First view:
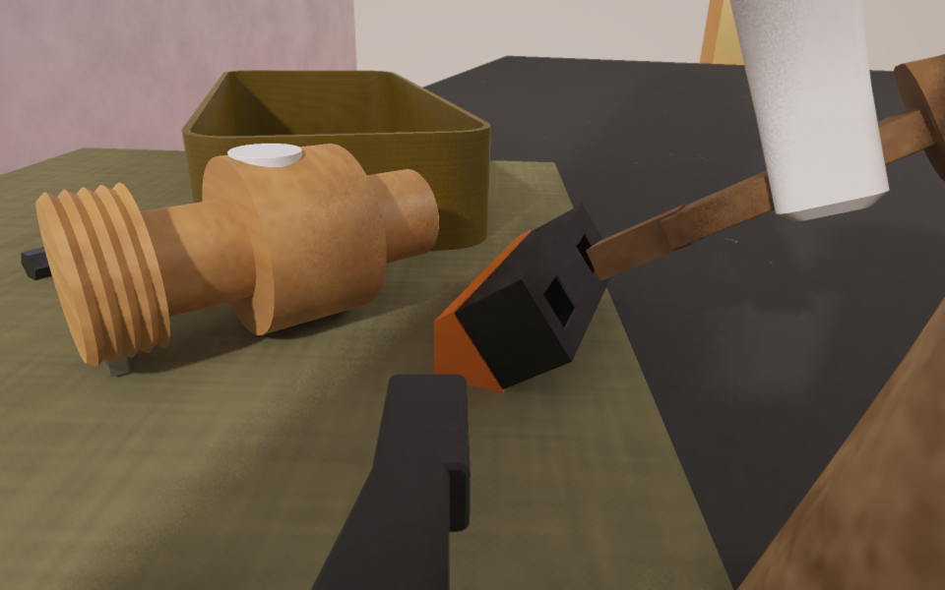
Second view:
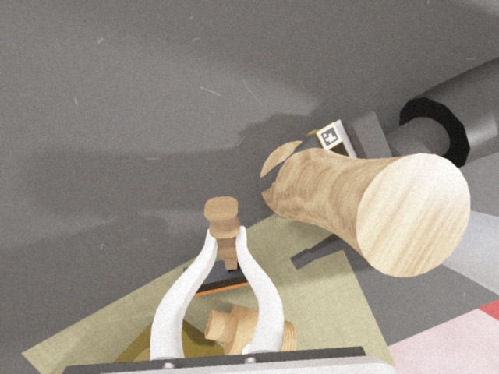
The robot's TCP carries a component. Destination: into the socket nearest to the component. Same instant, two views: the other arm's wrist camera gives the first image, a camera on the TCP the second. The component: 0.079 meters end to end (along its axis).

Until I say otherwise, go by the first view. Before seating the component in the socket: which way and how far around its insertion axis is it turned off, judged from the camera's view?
clockwise 8.9°
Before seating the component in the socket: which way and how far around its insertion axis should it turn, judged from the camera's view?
counterclockwise 8.9°
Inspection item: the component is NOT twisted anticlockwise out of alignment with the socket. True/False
True
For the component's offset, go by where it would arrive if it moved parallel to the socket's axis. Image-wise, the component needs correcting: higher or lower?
Lower
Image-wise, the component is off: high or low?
High
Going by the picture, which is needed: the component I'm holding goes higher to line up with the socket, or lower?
lower
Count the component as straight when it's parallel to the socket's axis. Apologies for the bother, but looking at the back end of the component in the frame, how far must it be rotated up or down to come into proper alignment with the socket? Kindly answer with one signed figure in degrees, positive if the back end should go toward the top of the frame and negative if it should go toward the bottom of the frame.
+3.0°
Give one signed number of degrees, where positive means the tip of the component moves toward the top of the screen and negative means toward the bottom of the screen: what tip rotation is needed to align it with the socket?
-3.0
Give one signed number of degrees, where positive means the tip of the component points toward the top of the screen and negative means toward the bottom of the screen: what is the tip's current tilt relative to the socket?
3.0
